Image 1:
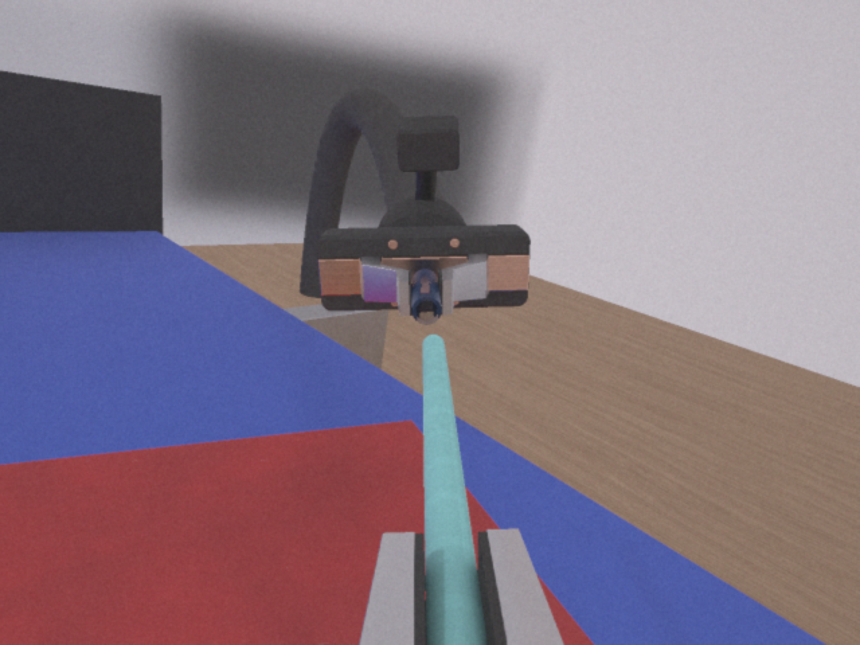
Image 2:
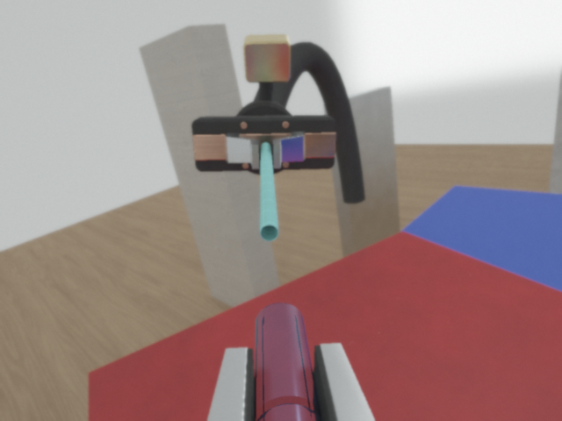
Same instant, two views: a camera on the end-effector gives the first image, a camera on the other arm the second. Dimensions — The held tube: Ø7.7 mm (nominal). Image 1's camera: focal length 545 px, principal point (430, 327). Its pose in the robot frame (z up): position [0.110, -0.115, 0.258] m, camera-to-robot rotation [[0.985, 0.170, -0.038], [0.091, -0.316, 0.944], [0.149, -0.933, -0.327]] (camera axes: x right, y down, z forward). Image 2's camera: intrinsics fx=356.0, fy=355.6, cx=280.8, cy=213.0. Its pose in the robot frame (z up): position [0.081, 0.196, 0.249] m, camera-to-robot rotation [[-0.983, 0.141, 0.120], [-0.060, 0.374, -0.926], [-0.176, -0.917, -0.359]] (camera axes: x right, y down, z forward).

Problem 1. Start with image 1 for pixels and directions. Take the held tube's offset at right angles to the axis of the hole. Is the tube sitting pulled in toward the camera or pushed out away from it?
Pulled in toward the camera, 5 mm.
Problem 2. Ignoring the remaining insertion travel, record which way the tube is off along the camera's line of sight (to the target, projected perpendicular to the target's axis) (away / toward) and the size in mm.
Toward, 5 mm
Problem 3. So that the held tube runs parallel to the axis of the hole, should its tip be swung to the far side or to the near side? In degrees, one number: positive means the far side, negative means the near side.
-5
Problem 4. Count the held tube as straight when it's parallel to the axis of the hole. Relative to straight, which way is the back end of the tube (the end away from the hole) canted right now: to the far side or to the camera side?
Camera side
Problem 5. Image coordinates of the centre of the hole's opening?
(426, 311)
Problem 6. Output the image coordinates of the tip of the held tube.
(433, 345)
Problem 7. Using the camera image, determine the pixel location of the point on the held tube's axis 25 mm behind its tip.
(435, 369)
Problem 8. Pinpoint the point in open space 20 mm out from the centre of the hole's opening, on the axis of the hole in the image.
(427, 326)
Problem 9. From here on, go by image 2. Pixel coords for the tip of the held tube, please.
(269, 233)
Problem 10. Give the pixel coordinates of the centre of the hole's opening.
(279, 322)
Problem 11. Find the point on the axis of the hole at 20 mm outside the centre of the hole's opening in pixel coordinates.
(276, 284)
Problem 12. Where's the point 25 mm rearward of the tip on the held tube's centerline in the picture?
(268, 208)
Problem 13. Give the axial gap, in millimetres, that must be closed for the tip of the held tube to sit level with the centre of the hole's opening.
52 mm
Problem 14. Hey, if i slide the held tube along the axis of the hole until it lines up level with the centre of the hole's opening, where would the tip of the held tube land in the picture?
(274, 308)
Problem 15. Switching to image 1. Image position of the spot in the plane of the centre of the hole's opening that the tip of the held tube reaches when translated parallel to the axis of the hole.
(429, 300)
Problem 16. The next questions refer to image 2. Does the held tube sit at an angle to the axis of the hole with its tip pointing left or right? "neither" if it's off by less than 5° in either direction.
neither
